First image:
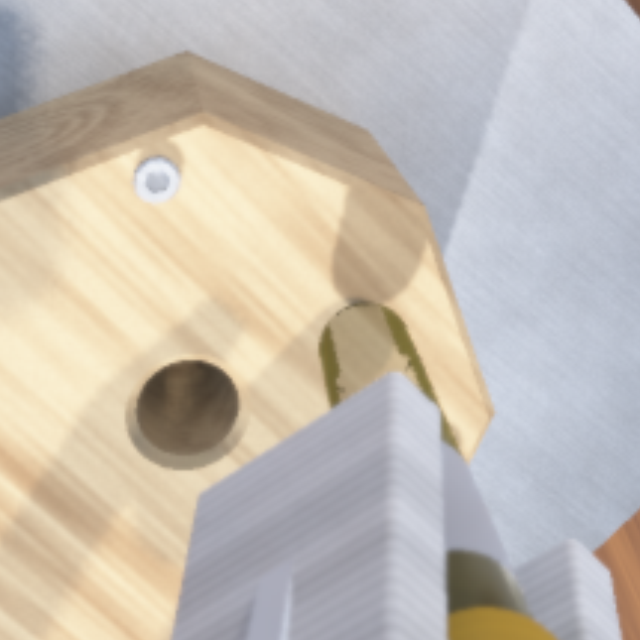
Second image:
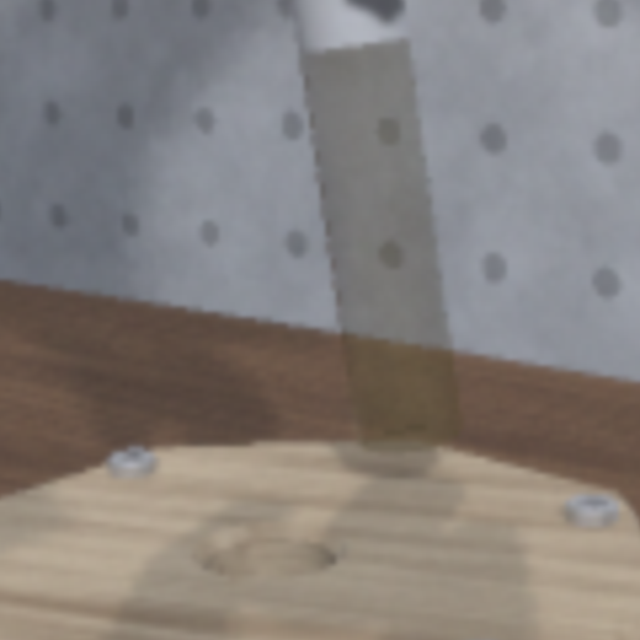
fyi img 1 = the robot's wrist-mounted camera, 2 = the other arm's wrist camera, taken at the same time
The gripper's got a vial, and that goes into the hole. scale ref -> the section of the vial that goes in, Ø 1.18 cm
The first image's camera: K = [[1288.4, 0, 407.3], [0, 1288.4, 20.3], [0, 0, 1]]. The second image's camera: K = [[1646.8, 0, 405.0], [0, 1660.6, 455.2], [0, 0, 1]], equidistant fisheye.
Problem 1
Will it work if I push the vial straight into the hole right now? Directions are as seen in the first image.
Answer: No. Tilt the vial's back end 3 deg right and 7 deg away from the camera, pivoting on its tip. Shift the vial 23.5 mm left and 4.1 mm away from the camera. Then guide it straight in.
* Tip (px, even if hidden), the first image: [364, 345]
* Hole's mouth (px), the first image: [188, 412]
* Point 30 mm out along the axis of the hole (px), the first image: [204, 544]
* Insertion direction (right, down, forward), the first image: [-0.22, -0.17, 0.96]
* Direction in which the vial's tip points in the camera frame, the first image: [-0.14, -0.08, 0.99]
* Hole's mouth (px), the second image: [269, 549]
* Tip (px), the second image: [410, 439]
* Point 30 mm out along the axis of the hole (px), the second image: [257, 256]
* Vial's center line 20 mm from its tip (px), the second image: [385, 262]
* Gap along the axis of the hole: 5.3 mm
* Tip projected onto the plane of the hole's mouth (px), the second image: [411, 485]
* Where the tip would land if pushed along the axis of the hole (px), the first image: [356, 328]
